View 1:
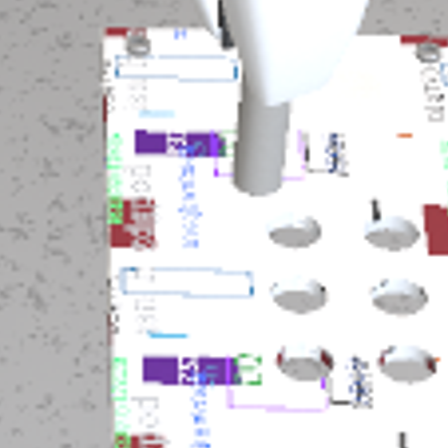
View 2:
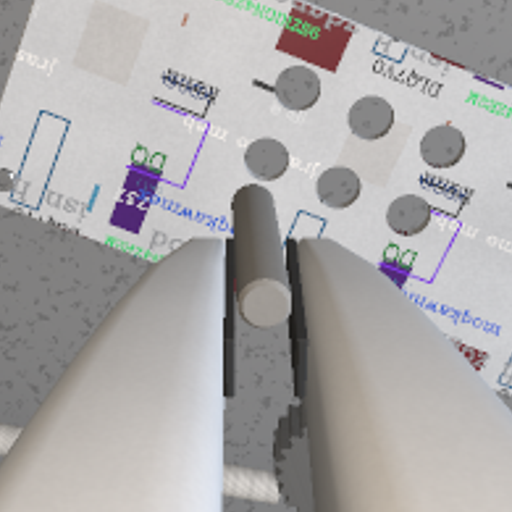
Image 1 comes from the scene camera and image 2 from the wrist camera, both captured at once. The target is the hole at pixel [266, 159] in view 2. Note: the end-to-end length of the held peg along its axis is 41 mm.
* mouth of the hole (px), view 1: [293, 230]
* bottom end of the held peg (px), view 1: [256, 183]
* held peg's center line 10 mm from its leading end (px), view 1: [262, 131]
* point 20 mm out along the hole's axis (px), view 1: [303, 124]
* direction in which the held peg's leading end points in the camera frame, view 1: [-0.06, 0.80, 0.59]
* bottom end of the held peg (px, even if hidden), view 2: [252, 202]
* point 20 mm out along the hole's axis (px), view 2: [269, 195]
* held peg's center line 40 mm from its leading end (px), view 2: [264, 303]
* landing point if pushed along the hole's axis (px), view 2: [252, 187]
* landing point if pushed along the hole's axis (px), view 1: [252, 227]

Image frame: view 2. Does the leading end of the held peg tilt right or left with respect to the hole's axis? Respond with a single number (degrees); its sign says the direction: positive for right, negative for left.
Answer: -2

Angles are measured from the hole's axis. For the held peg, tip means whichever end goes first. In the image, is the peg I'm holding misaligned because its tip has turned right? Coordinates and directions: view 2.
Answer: No

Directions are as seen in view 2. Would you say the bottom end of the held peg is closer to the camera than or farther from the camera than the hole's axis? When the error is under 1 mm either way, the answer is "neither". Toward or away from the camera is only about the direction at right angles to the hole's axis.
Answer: farther

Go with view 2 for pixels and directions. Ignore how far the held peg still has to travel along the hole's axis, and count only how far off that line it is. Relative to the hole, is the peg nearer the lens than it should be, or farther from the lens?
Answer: Farther

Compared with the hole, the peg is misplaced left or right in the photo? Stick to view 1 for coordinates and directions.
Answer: Left

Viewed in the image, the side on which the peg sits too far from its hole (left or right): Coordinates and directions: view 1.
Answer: Left
